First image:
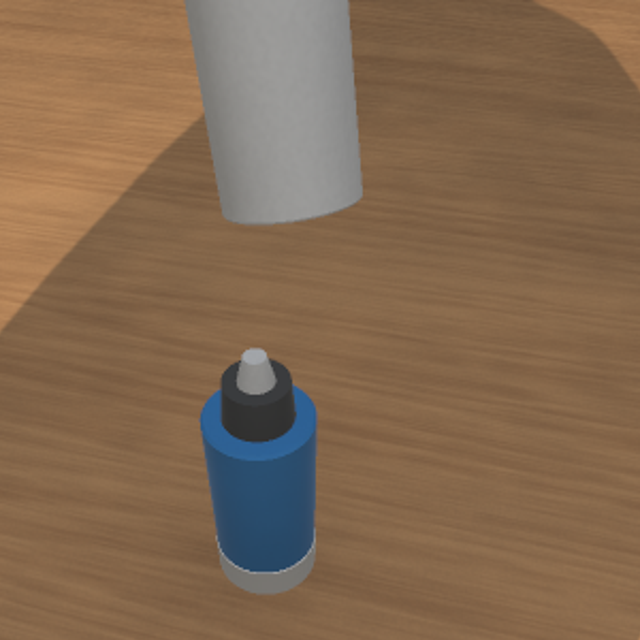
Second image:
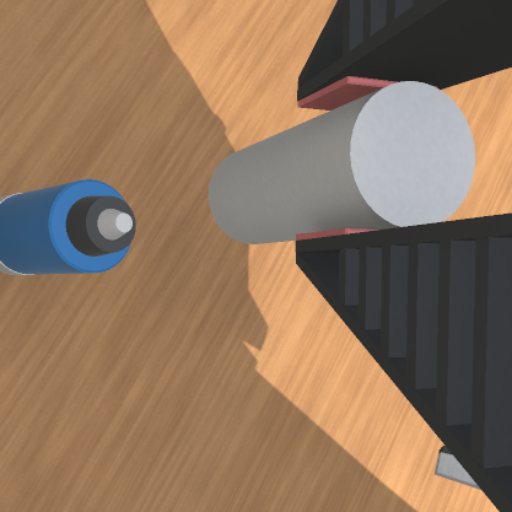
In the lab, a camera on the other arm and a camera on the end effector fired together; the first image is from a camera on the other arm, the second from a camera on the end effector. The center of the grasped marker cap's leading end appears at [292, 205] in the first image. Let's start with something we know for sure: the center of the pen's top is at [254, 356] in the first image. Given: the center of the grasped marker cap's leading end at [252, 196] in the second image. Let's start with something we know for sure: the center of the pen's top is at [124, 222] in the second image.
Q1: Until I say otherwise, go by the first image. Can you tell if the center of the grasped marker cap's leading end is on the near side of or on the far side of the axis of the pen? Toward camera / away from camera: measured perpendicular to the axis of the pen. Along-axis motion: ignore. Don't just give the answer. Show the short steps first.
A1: The first image: leading end at [292, 205], pen at [254, 356]
The second image: leading end at [252, 196], pen at [124, 222]
Let g be the gap along the axis, d the offset away from the first image's camera, and s the offset to the right in the first image
s ≈ 6.5 mm
In the first image it looks 18.9 mm out along the axis: 0.77 g + 0.64 d - 0.02 s = 18.9
In the second image it looks 25.2 mm out along the axis: 0.51 g - 0.77 d + 0.38 s = 25.2
Solving: g = 31.8 mm, d = -8.5 mm
So: near side

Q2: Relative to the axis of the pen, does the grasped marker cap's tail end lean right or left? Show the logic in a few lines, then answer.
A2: Leading end at [292, 205]
20 mm back along its center line: [269, 23]
If it were straight, that would be at [290, 33]
The difference has a component of 19.4 px left
At about 8.92 px/mm, that's 19.4 / 8.92 = 2.2 mm
Its tail end leans asin(2.2 / 20) = 6° that way, so its leading end points right
So: left

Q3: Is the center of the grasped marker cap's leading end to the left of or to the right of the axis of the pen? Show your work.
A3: Leading end at [292, 205], pen at [254, 356]
Gap along the axis ≈ 31.9 mm
Pushed straight on, it lands at [294, 388]
Its miss has a component of 38.8 px right
Scale that way ≈ 5.98 px/mm
Offset = 38.8 / 5.98 = 6.5 mm
So: right

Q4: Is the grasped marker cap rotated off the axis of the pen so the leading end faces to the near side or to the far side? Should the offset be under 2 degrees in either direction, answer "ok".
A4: near side
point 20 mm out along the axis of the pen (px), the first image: [247, 251]
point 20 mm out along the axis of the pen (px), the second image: [175, 216]
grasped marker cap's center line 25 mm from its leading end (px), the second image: [308, 182]
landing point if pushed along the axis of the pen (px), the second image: [162, 209]

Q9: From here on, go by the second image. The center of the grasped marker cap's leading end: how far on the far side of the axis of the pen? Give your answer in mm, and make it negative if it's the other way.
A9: 10.4
